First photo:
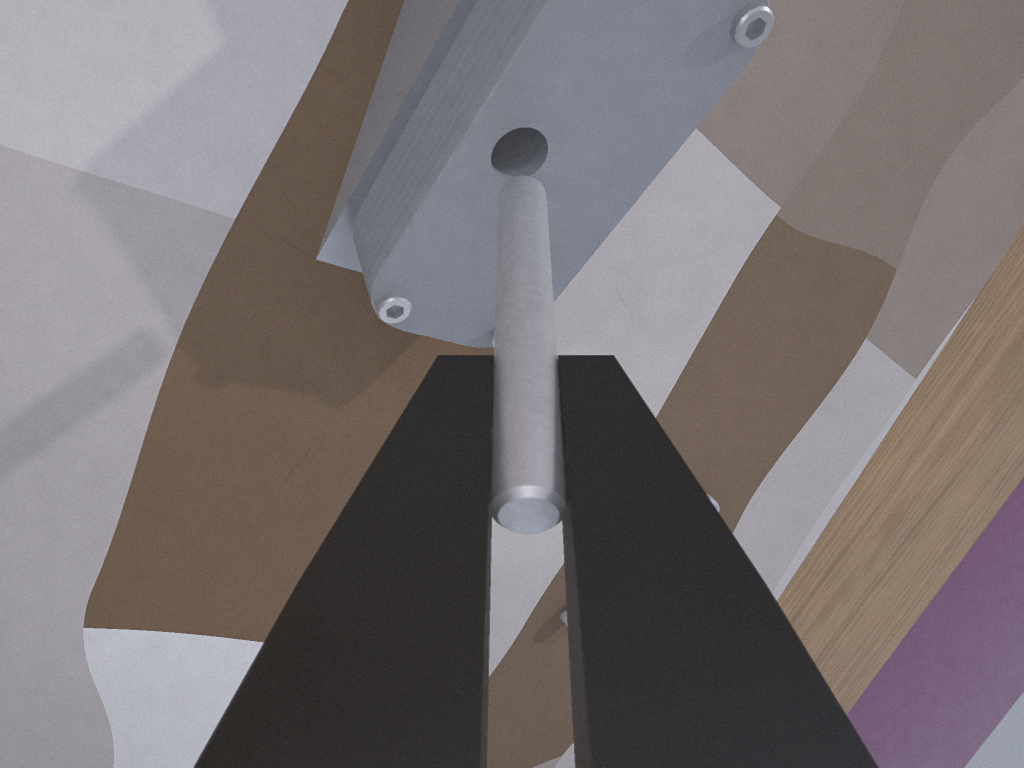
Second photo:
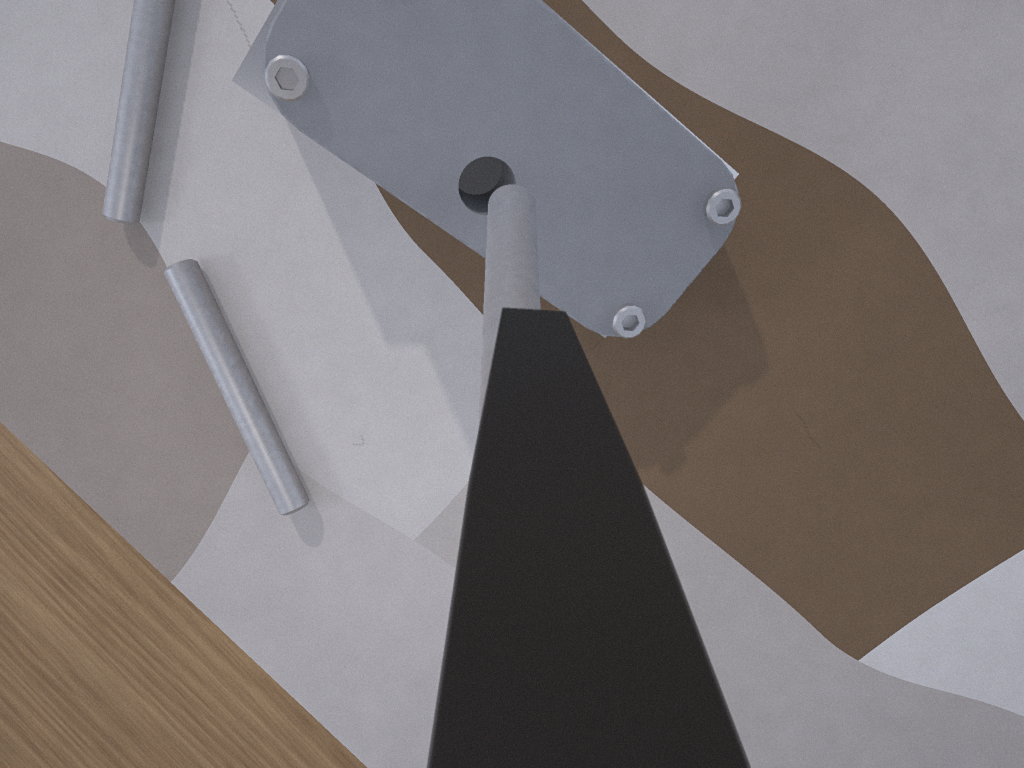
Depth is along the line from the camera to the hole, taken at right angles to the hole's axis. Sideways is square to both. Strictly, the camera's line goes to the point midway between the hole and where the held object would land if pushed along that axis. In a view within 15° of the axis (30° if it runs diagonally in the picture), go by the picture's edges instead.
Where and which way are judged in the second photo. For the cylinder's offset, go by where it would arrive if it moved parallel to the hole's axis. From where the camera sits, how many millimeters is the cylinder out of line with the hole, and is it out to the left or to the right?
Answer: 3.0 mm, to the right
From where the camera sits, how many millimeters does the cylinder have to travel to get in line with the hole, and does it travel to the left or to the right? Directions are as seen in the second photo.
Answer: 3.0 mm, to the left
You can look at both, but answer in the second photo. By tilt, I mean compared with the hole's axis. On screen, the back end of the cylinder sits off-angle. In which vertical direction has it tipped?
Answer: Down
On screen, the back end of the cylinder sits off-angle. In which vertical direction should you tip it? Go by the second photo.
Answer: Up
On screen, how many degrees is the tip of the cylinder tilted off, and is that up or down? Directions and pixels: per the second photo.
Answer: 17°, up
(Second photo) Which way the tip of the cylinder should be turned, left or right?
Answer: It should be turned to the left.
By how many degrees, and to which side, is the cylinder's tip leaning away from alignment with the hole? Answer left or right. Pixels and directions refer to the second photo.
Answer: 9 degrees, right
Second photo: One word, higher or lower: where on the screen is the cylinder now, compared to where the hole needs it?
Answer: lower
